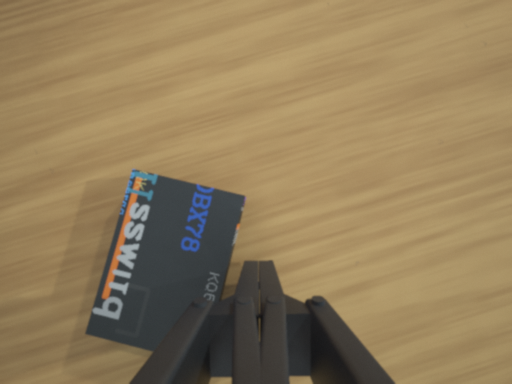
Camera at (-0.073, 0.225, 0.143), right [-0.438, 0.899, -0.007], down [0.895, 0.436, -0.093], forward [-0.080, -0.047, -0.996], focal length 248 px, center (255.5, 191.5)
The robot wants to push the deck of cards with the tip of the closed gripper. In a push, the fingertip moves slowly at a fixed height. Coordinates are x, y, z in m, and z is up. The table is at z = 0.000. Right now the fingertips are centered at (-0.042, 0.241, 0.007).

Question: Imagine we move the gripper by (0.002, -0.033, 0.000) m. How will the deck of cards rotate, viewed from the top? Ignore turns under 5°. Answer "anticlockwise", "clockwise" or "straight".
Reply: anticlockwise

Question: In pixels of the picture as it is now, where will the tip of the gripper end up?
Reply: (202, 256)

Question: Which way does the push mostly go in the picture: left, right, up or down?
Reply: left

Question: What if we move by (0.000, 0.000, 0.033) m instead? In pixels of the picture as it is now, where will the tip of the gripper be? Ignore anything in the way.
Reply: (259, 302)
